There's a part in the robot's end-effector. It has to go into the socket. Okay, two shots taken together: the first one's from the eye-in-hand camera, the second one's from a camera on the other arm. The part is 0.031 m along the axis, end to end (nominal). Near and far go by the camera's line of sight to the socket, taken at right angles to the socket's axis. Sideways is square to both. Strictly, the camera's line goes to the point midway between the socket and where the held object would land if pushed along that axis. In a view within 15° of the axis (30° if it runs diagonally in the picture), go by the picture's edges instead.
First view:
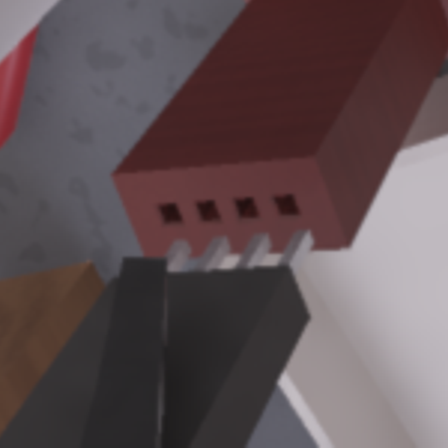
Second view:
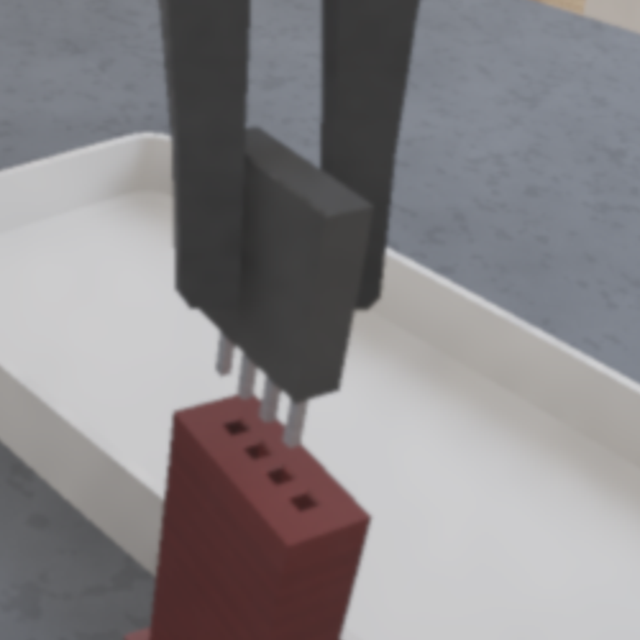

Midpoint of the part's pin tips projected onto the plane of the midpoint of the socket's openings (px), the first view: [261, 211]
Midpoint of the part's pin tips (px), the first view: [242, 241]
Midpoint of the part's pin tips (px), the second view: [256, 406]
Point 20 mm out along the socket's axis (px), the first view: [142, 340]
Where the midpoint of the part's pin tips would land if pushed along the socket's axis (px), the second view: [251, 440]
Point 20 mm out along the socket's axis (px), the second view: [291, 319]
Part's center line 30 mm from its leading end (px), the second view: [288, 176]
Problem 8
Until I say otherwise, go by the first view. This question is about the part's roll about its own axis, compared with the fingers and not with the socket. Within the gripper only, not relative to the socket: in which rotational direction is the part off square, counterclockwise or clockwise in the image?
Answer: Counterclockwise
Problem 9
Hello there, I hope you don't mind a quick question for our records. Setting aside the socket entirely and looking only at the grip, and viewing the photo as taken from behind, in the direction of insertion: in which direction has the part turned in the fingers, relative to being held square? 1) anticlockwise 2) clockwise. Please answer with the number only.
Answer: 1
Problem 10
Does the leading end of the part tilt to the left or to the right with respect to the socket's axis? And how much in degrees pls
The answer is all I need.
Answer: 0 degrees
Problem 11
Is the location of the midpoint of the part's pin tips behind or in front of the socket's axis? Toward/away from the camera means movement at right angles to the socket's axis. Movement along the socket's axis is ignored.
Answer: In front
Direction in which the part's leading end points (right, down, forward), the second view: [-0.06, 0.87, 0.49]
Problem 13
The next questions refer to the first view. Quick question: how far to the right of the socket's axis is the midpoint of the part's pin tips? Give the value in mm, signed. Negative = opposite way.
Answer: 3.2
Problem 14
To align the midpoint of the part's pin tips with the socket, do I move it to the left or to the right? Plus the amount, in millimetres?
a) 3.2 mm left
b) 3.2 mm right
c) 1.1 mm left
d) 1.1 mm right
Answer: a
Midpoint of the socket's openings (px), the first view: [226, 211]
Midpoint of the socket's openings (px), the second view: [268, 461]
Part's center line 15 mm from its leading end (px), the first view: [180, 343]
